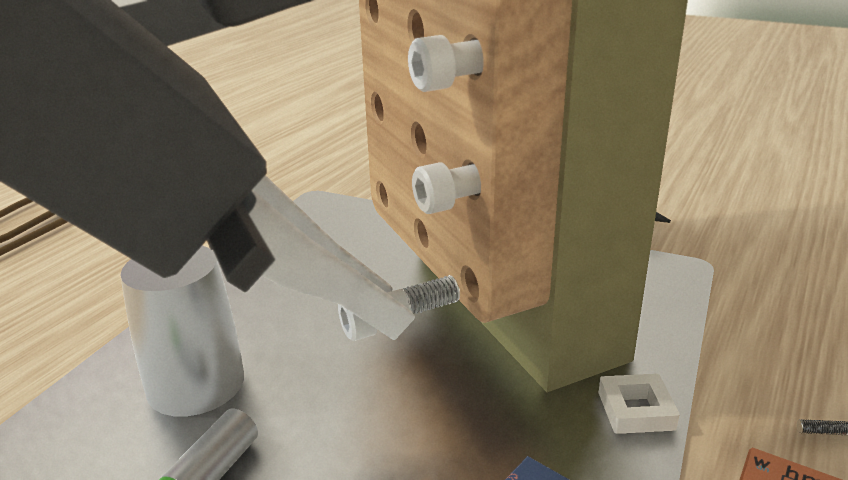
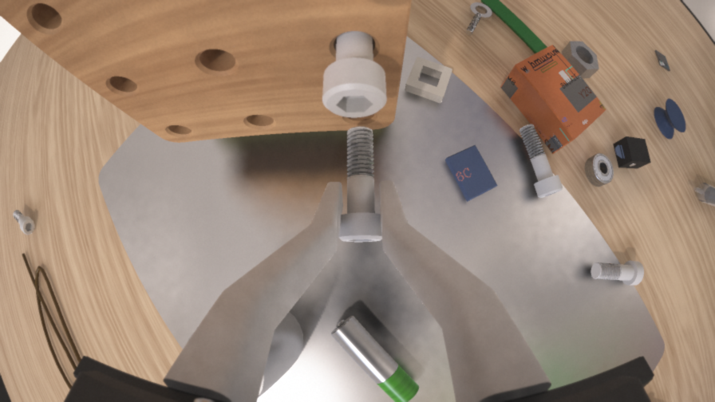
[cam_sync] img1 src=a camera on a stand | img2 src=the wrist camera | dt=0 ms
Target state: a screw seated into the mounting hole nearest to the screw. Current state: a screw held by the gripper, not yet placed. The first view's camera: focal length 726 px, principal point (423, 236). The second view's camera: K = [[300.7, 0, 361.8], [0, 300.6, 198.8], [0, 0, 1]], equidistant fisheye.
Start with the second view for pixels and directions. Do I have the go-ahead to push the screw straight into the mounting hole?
Yes. It's lined up and straight, so slide it straight in.
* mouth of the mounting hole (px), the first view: (469, 283)
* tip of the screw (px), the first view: (453, 288)
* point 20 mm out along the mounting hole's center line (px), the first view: (418, 298)
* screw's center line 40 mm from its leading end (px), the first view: (347, 318)
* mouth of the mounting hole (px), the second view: (359, 116)
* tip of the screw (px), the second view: (360, 131)
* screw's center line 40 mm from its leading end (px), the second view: (361, 238)
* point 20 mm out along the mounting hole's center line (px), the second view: (360, 165)
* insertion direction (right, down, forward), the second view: [-0.01, -0.98, 0.21]
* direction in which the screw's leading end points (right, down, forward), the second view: [-0.01, -0.98, 0.21]
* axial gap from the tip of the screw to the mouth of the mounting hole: 6.3 mm
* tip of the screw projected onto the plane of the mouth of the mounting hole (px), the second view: (359, 116)
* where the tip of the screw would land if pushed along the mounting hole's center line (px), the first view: (469, 283)
